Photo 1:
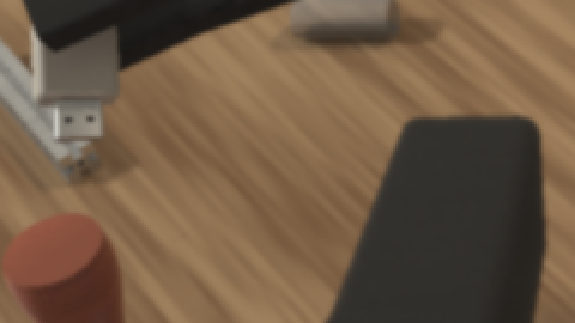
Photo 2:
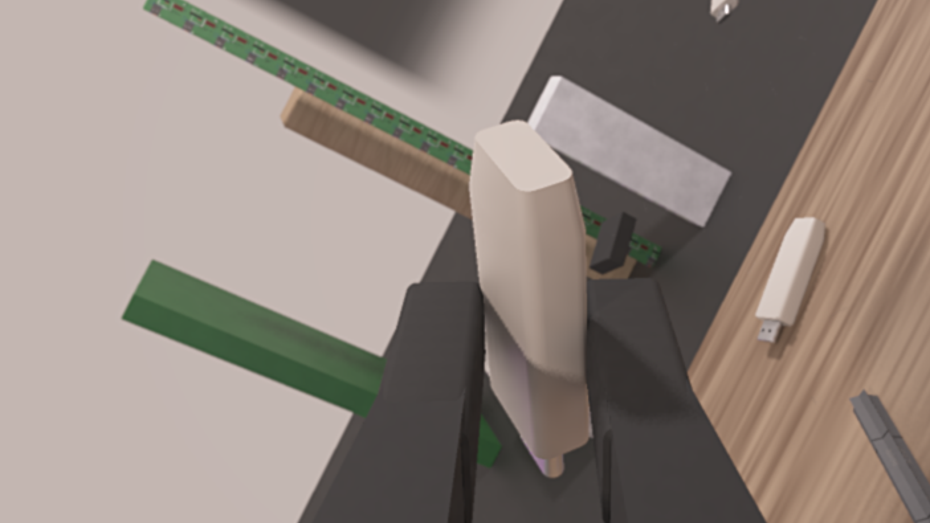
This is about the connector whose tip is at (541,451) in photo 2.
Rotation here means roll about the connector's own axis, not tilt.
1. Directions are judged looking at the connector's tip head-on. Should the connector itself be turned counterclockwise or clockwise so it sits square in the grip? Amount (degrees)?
25° counterclockwise

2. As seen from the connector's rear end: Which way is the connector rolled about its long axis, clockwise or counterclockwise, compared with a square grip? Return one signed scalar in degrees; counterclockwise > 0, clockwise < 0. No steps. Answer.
25

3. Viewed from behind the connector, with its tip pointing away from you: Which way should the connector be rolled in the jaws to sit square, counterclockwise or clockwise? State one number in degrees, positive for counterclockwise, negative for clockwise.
-25

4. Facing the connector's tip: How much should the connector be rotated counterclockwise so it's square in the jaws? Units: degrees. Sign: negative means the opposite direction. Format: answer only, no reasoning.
25
